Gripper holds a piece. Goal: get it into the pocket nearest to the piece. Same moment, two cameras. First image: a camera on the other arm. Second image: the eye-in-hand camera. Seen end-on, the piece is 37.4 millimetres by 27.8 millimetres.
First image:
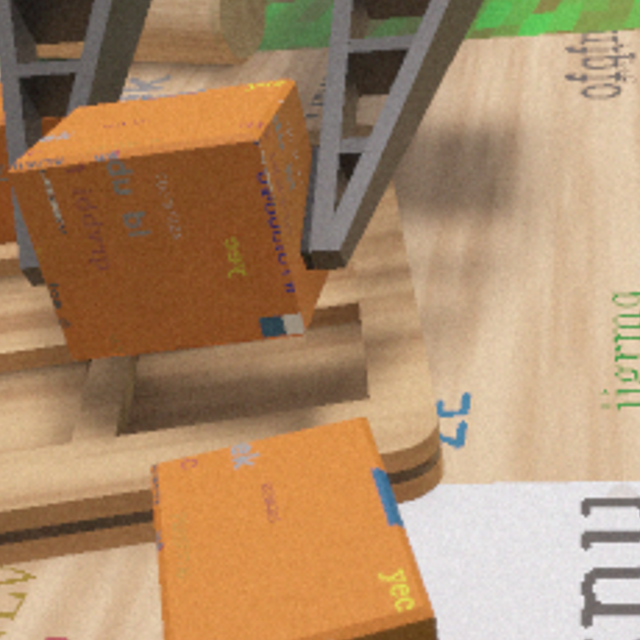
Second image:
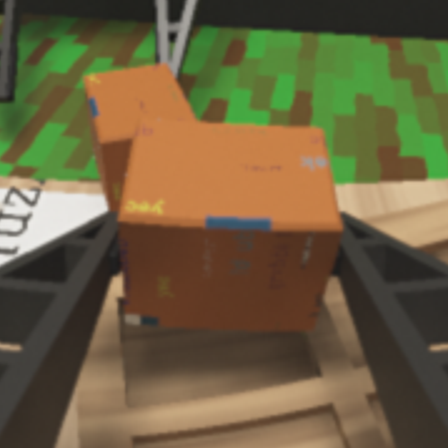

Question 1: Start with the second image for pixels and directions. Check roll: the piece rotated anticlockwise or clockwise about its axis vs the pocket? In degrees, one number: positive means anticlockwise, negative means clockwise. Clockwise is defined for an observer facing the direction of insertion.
-11

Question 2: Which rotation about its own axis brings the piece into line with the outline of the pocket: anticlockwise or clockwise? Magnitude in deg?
11° anticlockwise

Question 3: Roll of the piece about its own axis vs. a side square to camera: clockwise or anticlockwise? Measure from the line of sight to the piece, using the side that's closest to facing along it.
anticlockwise

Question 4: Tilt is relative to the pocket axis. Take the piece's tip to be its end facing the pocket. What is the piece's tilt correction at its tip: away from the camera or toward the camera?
The tip needs 4° toward the camera.

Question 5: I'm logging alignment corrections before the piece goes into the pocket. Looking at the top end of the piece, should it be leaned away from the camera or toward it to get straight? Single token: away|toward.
away

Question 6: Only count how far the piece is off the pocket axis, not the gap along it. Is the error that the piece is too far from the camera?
Yes

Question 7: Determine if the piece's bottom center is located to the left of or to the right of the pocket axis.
right

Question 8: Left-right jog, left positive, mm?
1.9 mm

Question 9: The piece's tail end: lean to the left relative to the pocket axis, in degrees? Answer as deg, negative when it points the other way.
-4

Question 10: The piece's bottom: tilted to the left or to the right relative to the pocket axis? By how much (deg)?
4° left

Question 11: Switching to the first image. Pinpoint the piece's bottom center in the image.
[211, 309]

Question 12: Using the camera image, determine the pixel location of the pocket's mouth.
[245, 364]

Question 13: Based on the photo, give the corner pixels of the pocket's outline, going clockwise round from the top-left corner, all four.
[135, 334], [359, 302], [369, 398], [114, 436]

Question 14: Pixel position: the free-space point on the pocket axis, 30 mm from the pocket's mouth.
[211, 210]

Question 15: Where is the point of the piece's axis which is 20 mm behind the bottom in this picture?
[179, 196]

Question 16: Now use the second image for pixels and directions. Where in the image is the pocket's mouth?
[213, 337]

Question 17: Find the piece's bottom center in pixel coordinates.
[220, 278]

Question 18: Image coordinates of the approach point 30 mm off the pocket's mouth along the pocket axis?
[209, 246]

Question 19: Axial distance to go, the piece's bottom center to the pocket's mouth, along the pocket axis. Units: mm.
14.6 mm

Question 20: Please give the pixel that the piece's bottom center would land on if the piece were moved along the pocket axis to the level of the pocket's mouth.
[221, 319]

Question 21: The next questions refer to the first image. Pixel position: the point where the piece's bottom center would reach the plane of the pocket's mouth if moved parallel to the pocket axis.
[228, 382]

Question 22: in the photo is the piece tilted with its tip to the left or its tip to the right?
right

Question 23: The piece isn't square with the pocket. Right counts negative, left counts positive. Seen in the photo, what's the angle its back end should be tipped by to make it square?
-3°

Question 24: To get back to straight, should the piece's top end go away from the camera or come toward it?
Toward

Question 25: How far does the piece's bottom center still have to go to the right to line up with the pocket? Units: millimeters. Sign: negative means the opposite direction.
3.5

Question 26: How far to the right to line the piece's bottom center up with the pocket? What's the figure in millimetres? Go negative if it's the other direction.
3.5
